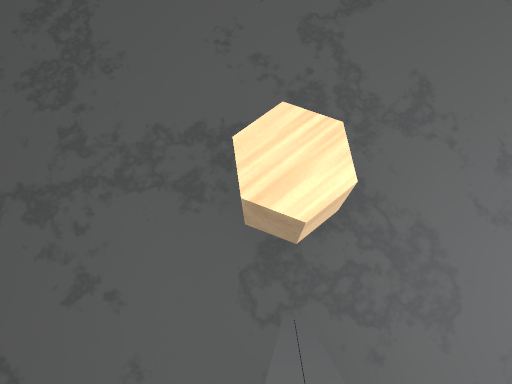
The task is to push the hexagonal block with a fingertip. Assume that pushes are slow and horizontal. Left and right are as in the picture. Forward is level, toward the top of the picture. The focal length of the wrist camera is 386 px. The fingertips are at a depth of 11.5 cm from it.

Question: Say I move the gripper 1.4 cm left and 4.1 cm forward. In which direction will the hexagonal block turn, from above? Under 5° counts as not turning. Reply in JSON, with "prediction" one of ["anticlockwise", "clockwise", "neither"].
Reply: {"prediction": "clockwise"}

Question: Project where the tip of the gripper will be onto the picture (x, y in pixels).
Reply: [247, 199]
